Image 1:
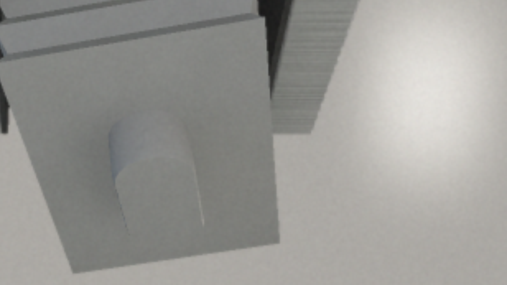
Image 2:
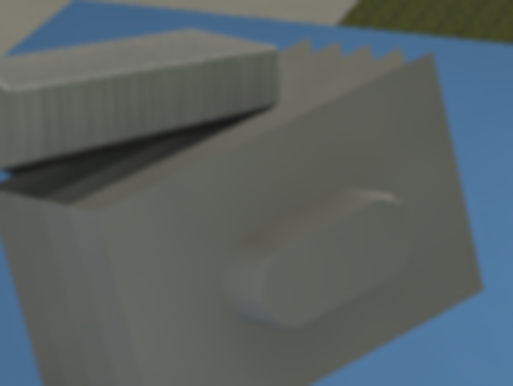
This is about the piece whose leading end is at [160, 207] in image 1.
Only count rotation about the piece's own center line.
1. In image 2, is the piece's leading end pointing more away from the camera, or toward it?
toward
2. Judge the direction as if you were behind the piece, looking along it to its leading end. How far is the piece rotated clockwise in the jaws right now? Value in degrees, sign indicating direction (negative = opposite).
10.6
